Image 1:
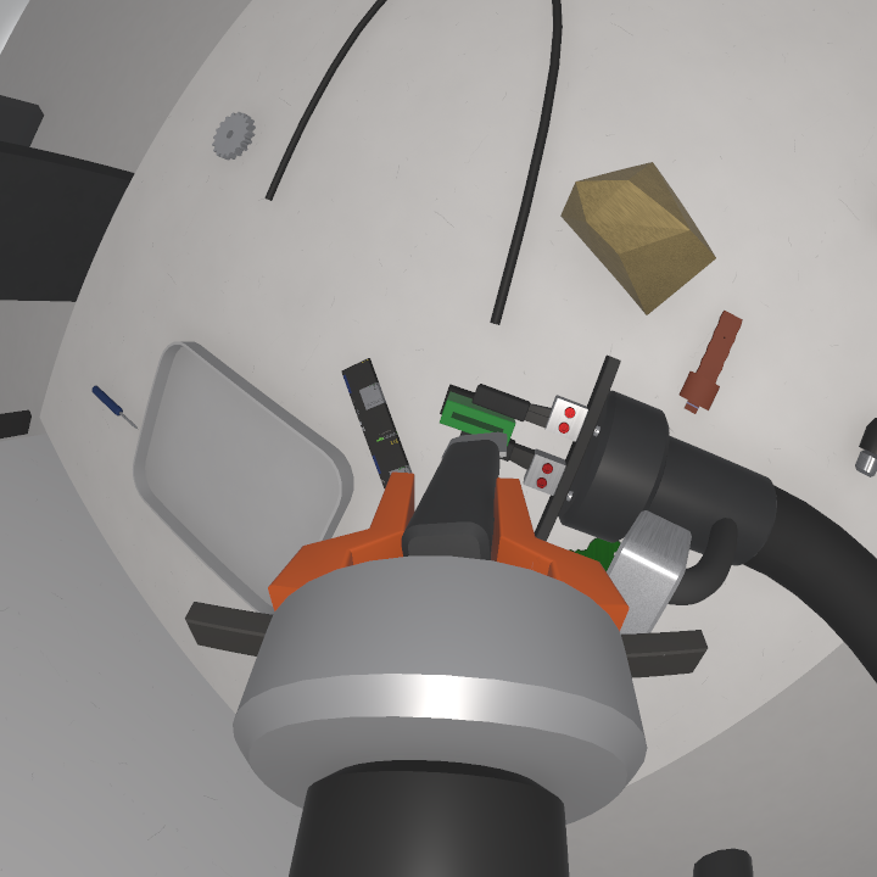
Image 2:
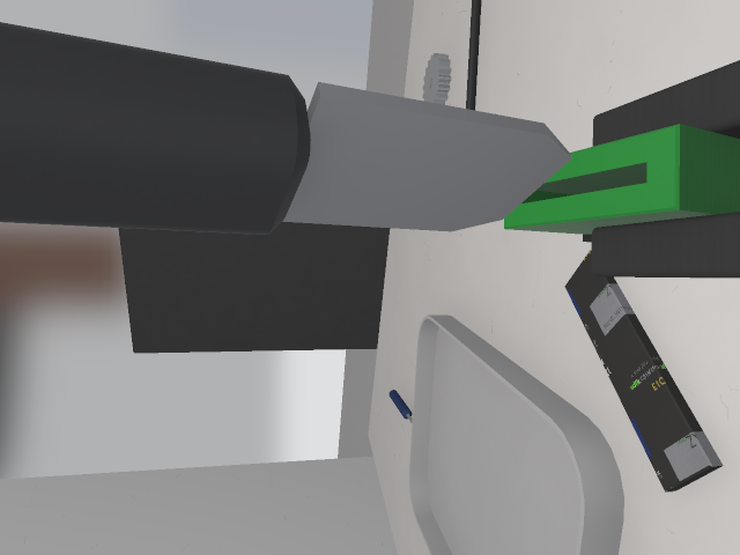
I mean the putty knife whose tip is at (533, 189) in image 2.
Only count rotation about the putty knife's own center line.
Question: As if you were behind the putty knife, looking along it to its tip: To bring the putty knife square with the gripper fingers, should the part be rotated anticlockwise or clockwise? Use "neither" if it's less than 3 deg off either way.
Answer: Clockwise
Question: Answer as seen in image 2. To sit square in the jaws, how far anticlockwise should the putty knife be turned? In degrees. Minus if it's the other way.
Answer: -10
